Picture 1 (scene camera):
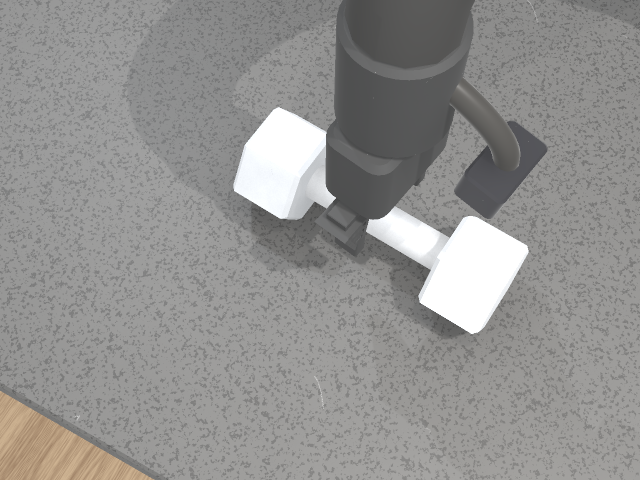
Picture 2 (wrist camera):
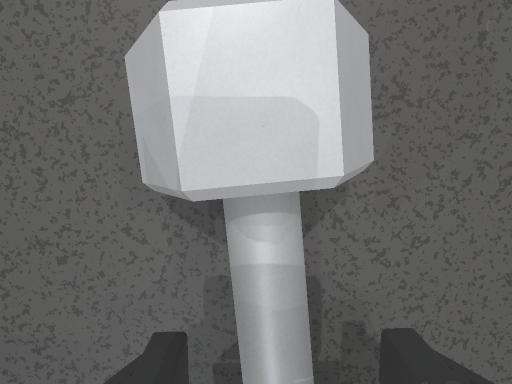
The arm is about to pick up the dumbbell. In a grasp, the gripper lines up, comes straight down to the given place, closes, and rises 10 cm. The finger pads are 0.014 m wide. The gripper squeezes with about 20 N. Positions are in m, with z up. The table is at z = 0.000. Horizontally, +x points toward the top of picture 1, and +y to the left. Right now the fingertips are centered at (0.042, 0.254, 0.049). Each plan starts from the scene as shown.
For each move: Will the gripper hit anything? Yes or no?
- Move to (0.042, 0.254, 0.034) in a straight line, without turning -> No
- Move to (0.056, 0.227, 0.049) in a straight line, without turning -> No
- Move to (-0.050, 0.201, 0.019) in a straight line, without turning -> Yes
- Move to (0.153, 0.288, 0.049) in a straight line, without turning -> Yes
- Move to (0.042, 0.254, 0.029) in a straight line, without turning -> No
